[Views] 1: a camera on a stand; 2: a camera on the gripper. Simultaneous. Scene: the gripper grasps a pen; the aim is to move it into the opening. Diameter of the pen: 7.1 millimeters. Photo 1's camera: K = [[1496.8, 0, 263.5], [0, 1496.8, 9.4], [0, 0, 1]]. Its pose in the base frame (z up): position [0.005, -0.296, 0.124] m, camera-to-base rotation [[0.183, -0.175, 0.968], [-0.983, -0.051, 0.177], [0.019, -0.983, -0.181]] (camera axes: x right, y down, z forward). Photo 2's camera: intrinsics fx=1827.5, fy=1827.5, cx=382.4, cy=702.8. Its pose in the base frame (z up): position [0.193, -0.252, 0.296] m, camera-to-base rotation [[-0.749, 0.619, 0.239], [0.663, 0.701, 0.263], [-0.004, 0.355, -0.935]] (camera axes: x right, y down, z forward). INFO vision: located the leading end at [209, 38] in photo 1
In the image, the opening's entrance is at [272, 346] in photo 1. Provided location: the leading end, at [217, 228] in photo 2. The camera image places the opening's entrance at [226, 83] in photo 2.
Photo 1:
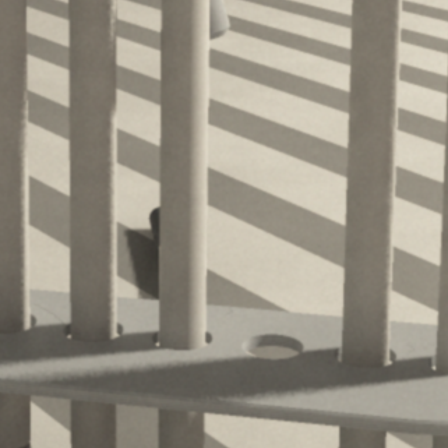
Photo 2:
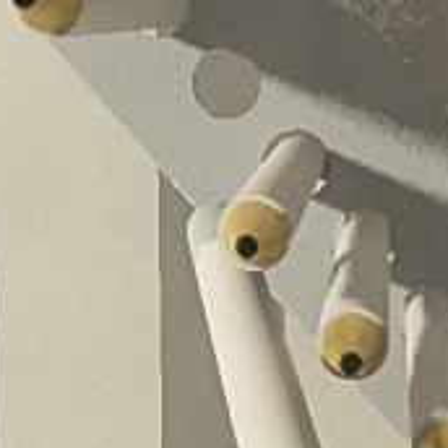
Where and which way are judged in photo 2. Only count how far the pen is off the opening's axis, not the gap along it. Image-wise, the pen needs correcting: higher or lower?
Higher
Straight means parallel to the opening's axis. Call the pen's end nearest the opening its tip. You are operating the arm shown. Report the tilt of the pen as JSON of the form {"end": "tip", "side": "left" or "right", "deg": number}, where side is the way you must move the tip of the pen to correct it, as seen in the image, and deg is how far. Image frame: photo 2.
{"end": "tip", "side": "right", "deg": 10}
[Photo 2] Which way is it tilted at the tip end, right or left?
left
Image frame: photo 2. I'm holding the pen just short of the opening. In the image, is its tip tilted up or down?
Up
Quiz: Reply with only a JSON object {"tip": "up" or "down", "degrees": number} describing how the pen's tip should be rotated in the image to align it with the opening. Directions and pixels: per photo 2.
{"tip": "down", "degrees": 13}
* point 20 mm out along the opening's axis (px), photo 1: [275, 220]
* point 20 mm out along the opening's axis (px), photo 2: [213, 90]
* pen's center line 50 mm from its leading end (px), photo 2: [268, 408]
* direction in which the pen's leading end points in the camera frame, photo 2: [-0.17, -0.55, 0.82]
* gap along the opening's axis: 46 mm
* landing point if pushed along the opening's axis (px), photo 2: [246, 191]
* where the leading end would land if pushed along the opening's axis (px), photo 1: [205, 320]
